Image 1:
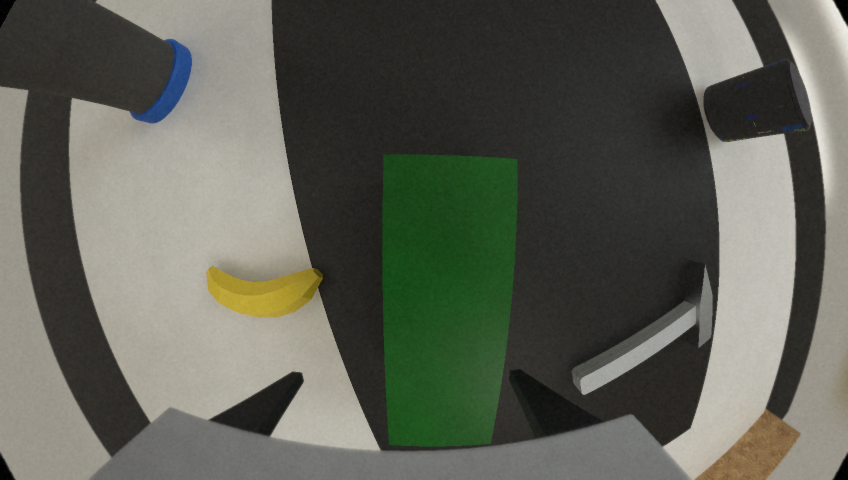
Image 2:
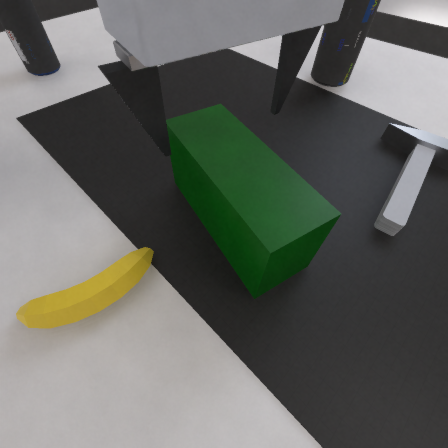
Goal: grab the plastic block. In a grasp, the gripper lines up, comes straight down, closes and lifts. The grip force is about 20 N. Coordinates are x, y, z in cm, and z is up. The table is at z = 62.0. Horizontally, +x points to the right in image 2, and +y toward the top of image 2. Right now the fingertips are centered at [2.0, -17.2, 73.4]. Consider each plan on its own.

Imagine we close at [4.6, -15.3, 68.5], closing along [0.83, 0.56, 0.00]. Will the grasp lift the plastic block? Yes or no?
No

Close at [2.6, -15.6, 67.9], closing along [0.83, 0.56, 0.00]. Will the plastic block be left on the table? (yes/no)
no

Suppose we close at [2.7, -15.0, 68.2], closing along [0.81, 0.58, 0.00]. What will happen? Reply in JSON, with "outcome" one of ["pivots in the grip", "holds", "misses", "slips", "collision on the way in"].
{"outcome": "holds"}
